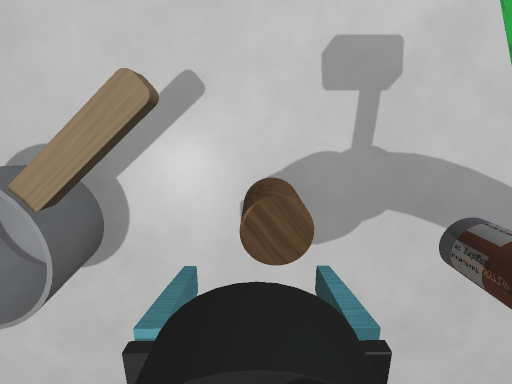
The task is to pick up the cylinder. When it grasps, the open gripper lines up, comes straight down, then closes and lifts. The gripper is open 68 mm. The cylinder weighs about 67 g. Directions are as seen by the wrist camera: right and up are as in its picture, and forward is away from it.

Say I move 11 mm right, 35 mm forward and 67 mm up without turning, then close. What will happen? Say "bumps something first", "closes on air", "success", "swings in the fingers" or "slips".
closes on air

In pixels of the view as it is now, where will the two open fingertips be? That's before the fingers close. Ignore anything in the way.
[224, 168] and [319, 168]

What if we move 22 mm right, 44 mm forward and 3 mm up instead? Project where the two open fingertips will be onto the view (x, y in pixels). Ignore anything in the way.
[240, 254] and [330, 254]

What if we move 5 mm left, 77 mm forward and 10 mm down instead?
[211, 259] and [289, 259]

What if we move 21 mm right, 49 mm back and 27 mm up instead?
[222, 252] and [401, 251]

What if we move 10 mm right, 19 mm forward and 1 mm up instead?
[219, 266] and [323, 266]
